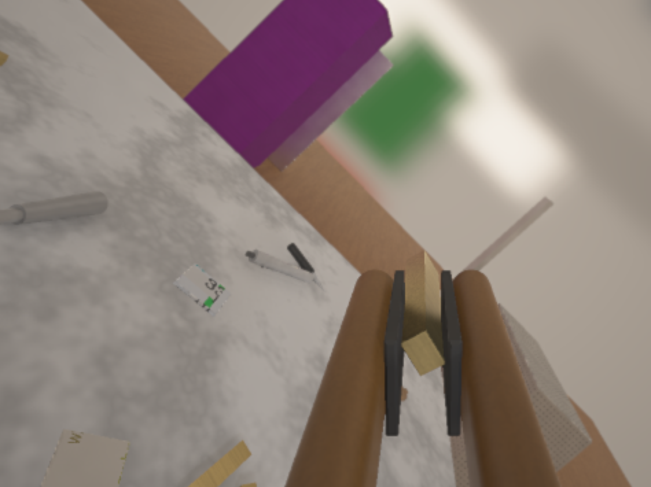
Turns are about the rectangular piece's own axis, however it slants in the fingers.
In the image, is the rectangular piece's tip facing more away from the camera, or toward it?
away
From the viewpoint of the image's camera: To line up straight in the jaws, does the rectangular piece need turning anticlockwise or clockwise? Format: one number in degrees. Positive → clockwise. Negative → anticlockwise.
29.3
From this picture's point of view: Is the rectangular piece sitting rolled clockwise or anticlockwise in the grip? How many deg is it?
anticlockwise, 29.3 degrees
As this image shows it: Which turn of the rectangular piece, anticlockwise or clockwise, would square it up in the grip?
clockwise
